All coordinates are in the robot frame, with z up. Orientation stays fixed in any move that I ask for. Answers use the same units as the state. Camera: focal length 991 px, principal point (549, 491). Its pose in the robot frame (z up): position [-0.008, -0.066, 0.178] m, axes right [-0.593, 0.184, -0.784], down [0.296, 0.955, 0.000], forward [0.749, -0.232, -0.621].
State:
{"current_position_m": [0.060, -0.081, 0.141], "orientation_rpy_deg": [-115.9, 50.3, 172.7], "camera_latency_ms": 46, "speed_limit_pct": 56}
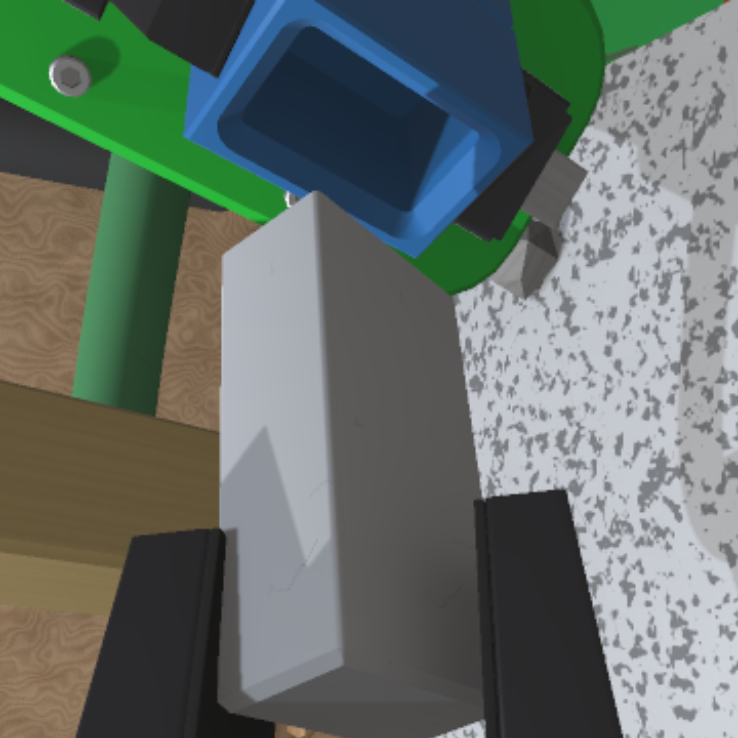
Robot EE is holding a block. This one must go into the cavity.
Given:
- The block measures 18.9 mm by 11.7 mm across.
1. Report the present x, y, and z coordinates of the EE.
[0.060, -0.081, 0.141]
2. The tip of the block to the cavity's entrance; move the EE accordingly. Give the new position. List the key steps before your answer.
Now at [0.060, -0.081, 0.141]
Move by [-0.003, -0.013, -0.003]
x: 0.060 - 0.003 = 0.057
y: -0.081 - 0.013 = -0.094
z: 0.141 - 0.003 = 0.138
Answer: [0.057, -0.094, 0.138]
